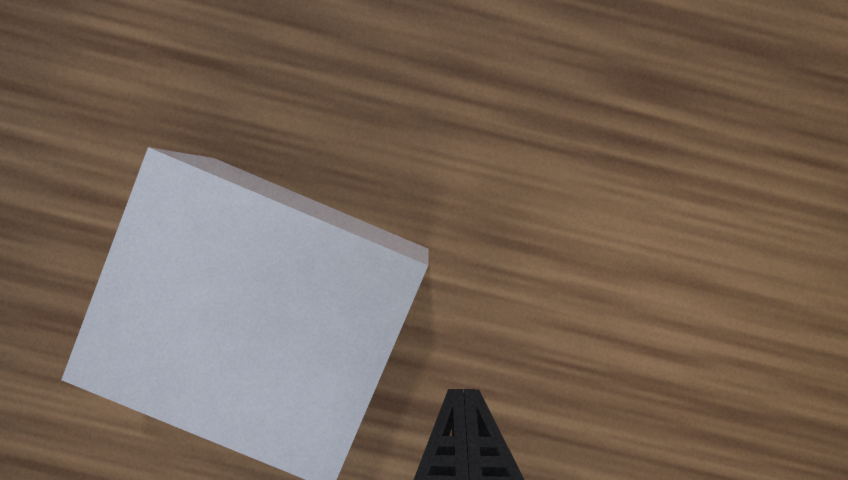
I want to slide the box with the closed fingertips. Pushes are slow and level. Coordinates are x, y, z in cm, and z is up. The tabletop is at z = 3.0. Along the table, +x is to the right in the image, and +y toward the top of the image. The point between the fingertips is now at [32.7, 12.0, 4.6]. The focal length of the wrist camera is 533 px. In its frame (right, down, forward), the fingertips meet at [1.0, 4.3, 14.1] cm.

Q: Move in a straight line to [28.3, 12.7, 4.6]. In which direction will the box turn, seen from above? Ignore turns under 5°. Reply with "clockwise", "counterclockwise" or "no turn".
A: clockwise

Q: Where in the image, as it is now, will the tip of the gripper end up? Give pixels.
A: [299, 376]

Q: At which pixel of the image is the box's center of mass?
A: [266, 306]
